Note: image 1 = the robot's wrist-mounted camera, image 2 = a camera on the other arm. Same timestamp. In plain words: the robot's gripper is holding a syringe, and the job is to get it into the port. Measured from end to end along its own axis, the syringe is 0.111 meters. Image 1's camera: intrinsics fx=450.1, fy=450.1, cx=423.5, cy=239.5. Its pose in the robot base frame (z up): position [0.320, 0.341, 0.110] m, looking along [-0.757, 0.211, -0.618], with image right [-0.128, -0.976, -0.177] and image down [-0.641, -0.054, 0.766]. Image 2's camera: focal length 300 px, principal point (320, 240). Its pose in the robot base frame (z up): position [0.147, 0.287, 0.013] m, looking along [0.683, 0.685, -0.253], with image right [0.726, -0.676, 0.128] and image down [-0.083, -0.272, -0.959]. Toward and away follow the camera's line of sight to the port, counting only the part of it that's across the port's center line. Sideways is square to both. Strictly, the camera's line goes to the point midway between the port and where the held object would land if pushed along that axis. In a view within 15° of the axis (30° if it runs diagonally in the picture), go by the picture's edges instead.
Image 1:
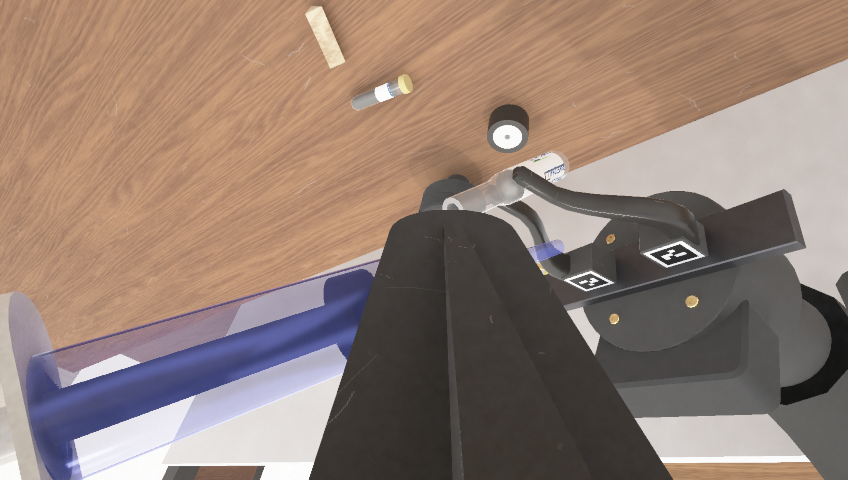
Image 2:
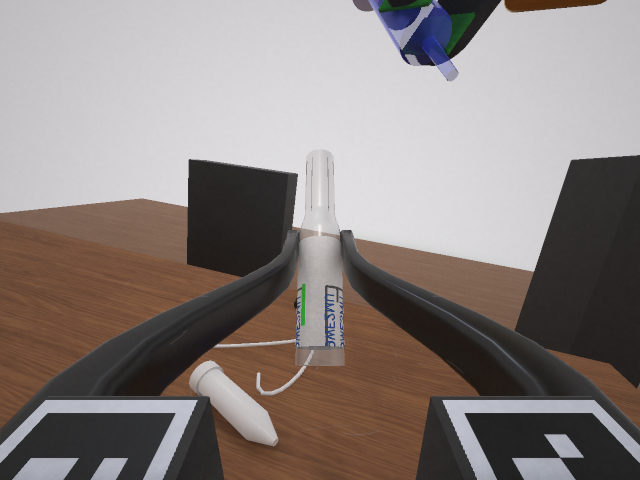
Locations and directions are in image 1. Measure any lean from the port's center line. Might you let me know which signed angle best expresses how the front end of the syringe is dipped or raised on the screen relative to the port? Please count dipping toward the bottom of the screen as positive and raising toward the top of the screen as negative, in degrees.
+10°

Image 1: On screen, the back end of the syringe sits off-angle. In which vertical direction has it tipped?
Up

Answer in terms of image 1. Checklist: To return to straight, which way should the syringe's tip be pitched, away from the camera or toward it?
The tip should be pitched 8° away from the camera.

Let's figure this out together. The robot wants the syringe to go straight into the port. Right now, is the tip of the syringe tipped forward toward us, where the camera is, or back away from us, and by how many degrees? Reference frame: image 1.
Forward toward us, 8 degrees.

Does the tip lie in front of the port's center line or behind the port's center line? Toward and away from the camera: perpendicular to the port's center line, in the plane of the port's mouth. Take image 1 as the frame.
In front

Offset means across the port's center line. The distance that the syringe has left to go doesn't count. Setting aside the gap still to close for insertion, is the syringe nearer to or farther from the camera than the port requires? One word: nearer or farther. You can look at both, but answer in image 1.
nearer

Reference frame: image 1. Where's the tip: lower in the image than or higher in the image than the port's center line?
Lower

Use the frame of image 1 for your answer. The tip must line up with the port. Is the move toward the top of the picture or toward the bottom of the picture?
Up

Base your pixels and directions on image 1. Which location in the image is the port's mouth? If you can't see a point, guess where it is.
(453, 211)

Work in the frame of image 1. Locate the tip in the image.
(558, 246)

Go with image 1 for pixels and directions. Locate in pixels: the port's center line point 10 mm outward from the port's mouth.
(431, 221)

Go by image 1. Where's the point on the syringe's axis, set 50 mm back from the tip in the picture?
(366, 311)

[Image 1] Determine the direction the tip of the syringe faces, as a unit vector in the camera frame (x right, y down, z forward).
[0.83, -0.23, 0.50]

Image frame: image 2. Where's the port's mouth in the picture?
(320, 158)

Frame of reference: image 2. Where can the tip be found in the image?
(452, 75)

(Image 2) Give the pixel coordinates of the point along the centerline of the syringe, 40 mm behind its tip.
(409, 16)

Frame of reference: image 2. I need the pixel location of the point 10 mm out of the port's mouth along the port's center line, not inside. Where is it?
(320, 135)

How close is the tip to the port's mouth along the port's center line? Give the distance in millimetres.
12 mm

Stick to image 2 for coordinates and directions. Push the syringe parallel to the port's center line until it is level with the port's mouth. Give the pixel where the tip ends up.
(460, 105)

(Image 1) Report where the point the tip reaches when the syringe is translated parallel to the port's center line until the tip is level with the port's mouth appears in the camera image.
(582, 230)

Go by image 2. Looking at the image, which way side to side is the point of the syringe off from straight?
Right

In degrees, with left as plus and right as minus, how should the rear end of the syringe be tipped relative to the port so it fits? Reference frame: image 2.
-10°

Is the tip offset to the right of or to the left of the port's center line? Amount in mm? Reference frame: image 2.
Right, 42 mm

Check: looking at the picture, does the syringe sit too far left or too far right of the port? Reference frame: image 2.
Too far right

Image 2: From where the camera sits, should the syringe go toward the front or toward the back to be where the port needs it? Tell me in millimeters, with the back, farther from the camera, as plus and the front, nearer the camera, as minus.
+11 mm

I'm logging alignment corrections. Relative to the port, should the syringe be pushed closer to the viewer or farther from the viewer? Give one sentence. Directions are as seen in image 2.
It should be pushed farther from the viewer.
